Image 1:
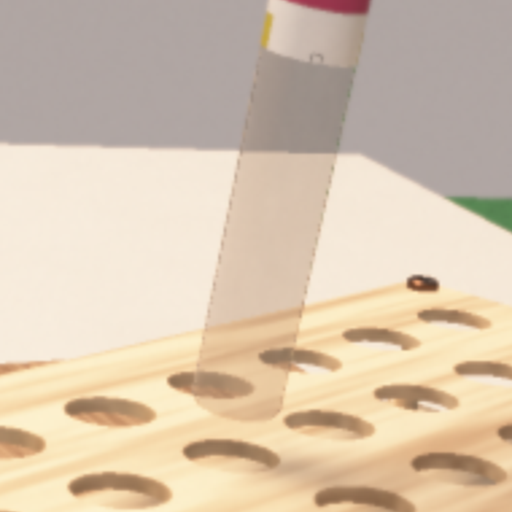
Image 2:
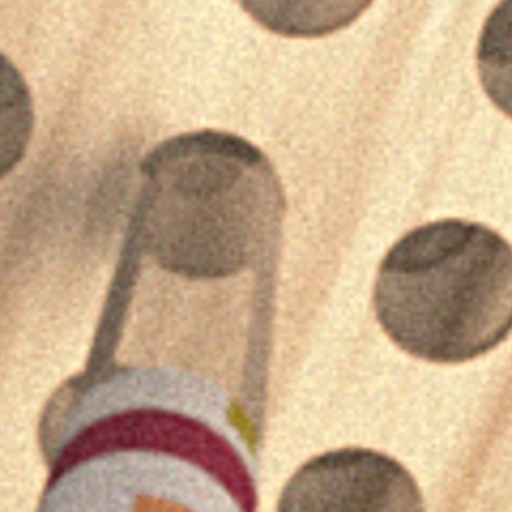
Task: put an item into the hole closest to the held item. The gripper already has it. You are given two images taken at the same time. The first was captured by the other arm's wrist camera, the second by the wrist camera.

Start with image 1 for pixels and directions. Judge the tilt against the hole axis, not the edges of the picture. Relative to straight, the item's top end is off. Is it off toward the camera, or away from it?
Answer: toward

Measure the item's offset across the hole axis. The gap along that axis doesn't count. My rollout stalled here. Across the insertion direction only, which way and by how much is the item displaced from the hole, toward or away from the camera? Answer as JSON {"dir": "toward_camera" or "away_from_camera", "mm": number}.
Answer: {"dir": "toward_camera", "mm": 1.0}

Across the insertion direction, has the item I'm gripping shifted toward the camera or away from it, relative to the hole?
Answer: It has shifted toward the camera.

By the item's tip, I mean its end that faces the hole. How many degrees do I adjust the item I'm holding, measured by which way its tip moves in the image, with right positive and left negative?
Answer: 6°

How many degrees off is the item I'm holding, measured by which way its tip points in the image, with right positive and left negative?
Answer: -6°

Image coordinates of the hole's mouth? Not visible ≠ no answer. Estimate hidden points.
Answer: (231, 455)

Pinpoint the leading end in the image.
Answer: (235, 405)

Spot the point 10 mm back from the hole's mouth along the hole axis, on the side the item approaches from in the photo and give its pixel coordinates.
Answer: (237, 392)

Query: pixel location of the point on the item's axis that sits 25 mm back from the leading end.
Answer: (268, 246)

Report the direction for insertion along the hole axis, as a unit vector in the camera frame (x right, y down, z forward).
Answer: [-0.10, 0.92, 0.38]

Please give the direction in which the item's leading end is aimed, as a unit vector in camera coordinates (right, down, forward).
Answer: [-0.20, 0.89, 0.42]

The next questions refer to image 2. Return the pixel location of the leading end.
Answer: (208, 222)

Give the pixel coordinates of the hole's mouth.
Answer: (205, 205)

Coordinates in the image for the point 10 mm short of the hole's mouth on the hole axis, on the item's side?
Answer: (210, 239)

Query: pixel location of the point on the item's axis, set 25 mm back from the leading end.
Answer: (189, 317)

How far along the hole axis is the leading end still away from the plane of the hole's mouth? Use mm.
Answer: 8.3 mm

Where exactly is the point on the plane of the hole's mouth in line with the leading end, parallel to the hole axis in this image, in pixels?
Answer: (204, 195)

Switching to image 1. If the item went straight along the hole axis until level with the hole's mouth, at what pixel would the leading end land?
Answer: (230, 457)
